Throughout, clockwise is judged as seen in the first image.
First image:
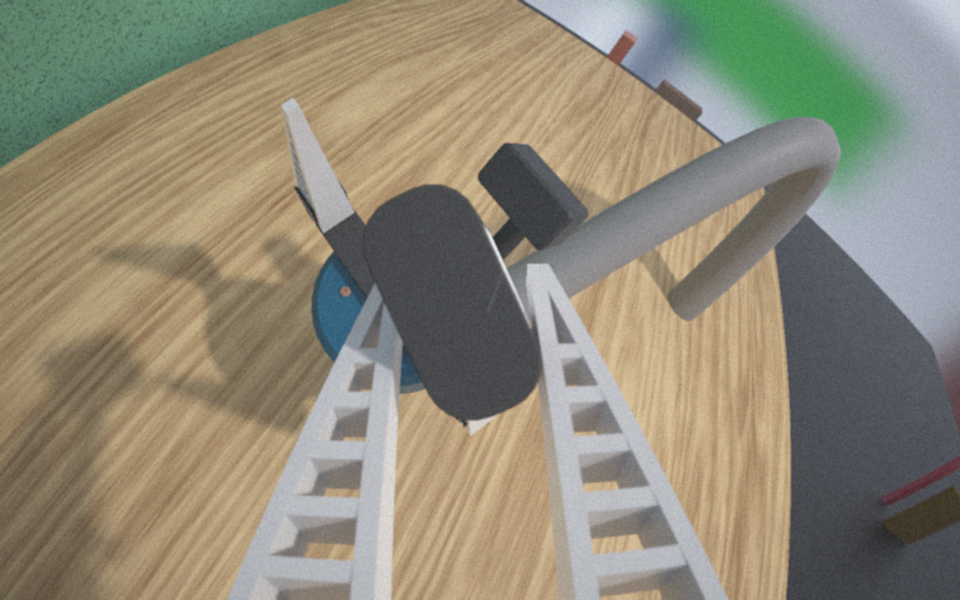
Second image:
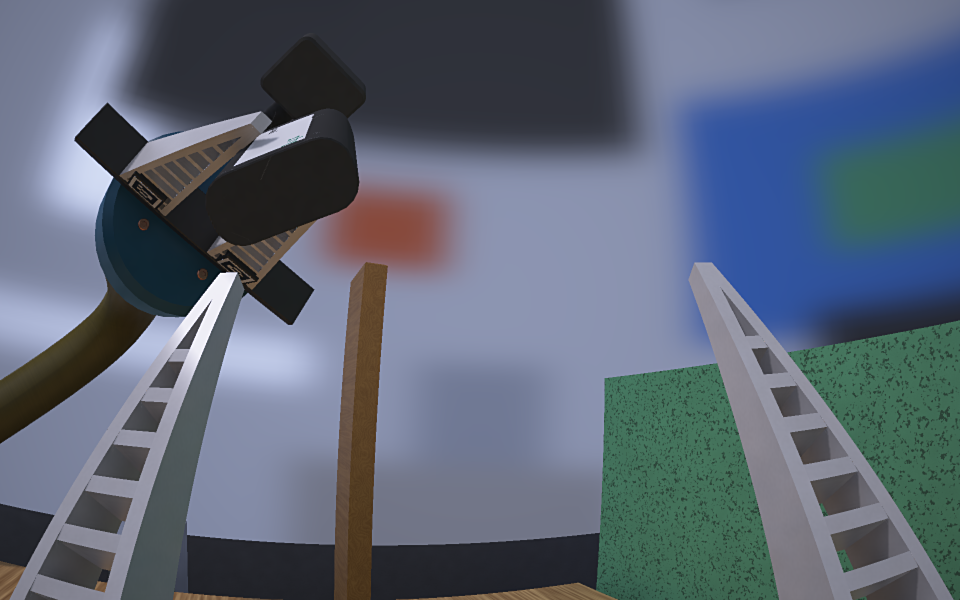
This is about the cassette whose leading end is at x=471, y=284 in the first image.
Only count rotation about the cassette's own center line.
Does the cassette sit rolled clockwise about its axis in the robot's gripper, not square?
no
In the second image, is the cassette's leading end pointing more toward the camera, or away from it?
toward
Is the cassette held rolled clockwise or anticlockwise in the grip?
anticlockwise
